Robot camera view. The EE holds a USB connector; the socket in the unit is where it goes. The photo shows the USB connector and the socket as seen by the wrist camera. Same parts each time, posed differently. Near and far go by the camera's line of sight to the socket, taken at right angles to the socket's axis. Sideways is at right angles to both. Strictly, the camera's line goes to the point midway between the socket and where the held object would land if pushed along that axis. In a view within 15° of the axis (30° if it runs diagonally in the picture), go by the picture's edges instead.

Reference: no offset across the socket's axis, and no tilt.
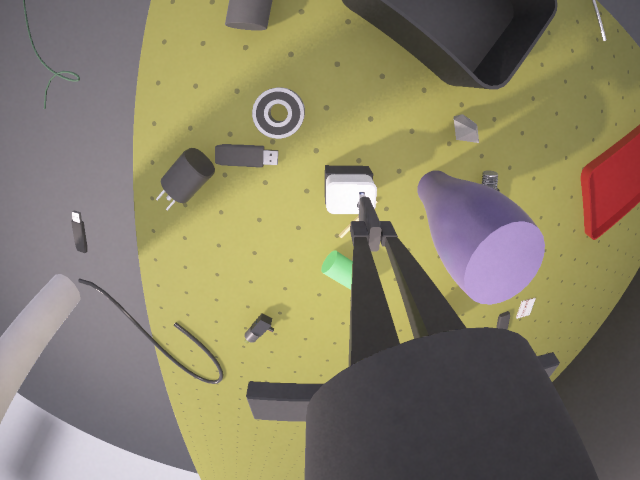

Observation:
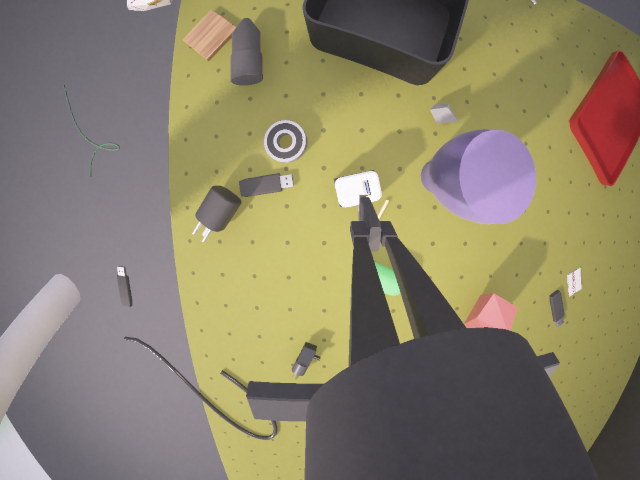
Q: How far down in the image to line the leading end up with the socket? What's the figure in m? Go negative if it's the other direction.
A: -0.0091
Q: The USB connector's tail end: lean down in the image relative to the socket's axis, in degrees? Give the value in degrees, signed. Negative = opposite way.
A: 18
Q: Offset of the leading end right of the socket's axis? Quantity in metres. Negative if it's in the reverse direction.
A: -0.0061
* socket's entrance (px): (366, 188)
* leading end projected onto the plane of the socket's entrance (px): (359, 199)

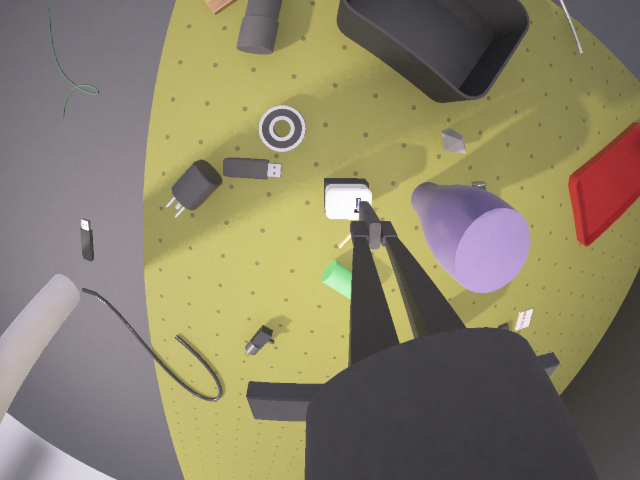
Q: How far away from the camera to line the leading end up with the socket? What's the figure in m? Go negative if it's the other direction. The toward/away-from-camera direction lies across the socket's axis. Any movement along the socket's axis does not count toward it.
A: 0.0028
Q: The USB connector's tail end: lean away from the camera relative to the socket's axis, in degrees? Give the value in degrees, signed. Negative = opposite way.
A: 0
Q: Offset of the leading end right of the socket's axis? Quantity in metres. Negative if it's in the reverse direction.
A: 0.0014
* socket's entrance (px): (357, 205)
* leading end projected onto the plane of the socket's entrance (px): (357, 201)

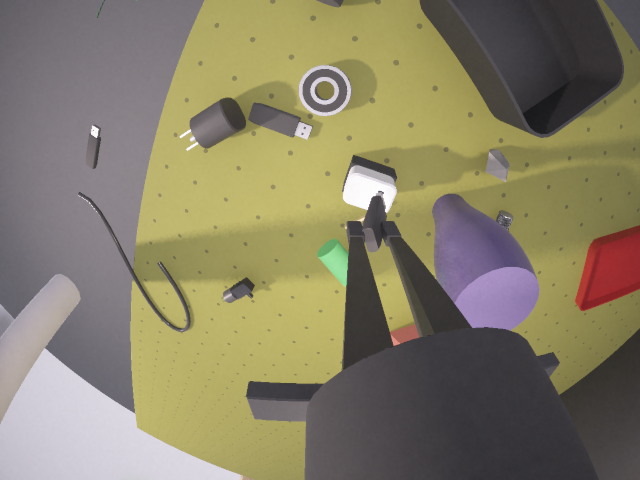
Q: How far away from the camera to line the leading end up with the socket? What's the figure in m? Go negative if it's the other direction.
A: 0.0007
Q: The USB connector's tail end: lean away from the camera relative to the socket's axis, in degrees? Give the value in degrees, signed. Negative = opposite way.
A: 0
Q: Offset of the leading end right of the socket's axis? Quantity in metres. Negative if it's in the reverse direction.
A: 0.0021
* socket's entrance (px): (378, 198)
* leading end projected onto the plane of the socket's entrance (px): (380, 197)
